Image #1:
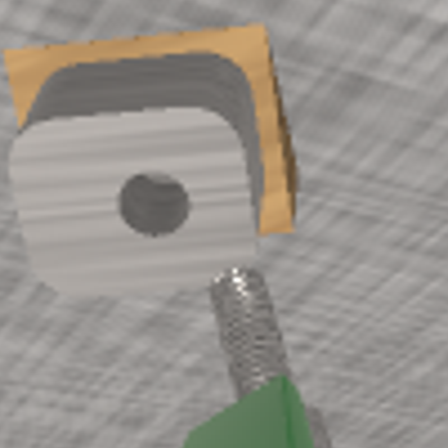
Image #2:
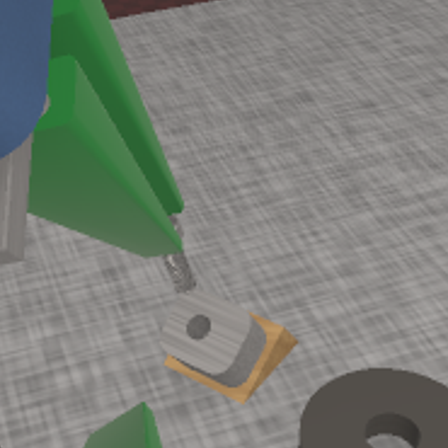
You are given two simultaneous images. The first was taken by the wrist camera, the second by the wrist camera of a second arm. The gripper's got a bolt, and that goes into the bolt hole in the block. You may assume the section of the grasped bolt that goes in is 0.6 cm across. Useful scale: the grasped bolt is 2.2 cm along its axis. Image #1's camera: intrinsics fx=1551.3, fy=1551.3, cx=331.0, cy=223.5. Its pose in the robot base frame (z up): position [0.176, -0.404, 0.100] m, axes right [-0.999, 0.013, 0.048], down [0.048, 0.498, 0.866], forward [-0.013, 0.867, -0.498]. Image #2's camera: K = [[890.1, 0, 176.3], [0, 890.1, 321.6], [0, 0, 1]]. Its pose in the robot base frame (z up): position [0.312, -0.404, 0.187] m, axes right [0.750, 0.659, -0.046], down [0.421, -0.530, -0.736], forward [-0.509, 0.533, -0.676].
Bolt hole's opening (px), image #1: (153, 204)
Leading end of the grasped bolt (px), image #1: (236, 284)
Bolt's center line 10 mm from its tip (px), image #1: (258, 364)
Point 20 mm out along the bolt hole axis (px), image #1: (128, 303)
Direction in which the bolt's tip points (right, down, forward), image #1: [-0.25, -0.76, 0.60]
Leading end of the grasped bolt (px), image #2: (186, 287)
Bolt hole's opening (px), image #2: (198, 327)
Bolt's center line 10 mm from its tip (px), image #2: (175, 260)
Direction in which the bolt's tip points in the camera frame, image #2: [0.29, 0.73, 0.62]
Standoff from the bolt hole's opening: 3.5 mm
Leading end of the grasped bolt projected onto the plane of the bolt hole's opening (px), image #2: (190, 291)
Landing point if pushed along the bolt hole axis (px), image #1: (238, 268)

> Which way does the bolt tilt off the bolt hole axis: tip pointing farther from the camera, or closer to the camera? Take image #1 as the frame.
Closer

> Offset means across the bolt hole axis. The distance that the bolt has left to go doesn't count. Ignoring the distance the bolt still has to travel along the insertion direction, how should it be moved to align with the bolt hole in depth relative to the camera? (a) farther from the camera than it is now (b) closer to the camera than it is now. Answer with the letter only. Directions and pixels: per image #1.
b

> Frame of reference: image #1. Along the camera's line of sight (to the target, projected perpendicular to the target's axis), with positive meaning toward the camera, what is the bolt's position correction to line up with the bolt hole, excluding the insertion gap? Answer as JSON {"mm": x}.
{"mm": 5.3}
